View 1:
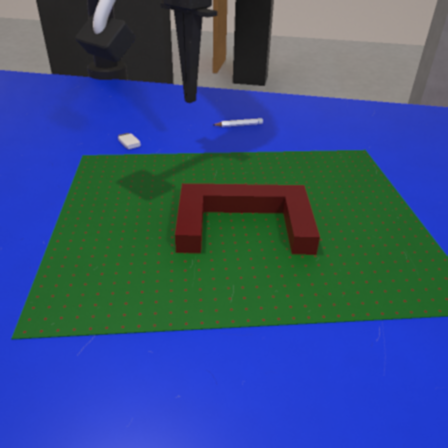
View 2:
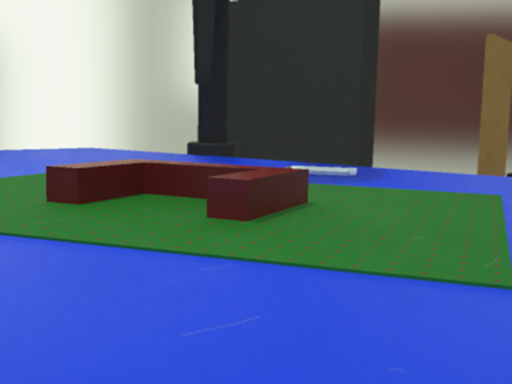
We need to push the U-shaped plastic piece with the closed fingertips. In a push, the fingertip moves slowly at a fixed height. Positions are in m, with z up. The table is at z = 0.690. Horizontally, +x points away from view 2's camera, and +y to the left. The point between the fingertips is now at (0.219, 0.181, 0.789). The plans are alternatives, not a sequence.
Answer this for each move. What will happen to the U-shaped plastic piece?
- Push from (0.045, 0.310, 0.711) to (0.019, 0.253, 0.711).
It slides, and turns counterclockwise by about 10° (seen from above).
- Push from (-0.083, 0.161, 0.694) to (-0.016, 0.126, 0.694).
It slides, and turns counterclockwise by about 15° (seen from above).
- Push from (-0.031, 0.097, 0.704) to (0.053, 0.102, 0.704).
It slides, and turns counterclockwise by about 15° (seen from above).
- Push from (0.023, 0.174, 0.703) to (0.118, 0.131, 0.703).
It slides, and turns counterclockwise by about 20° (seen from above).
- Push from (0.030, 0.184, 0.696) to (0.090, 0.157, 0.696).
It slides along with almost no turn.
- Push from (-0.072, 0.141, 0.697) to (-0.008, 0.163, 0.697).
It slides along with almost no turn.
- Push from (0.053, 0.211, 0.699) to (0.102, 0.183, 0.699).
It slides, and turns clockwise by about 20° (seen from above).
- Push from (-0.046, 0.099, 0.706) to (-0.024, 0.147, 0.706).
It slides, and turns clockwise by about 10° (seen from above).
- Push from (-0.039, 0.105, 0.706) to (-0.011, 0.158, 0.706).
It slides, and turns clockwise by about 15° (seen from above).
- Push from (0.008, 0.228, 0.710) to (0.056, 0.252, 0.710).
It slides, and turns clockwise by about 15° (seen from above).
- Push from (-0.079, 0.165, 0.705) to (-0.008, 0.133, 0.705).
It slides, and turns counterclockwise by about 15° (seen from above).
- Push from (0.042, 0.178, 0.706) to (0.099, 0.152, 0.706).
It slides along with almost no turn.
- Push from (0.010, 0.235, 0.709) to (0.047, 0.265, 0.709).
It slides, and turns clockwise by about 20° (seen from above).
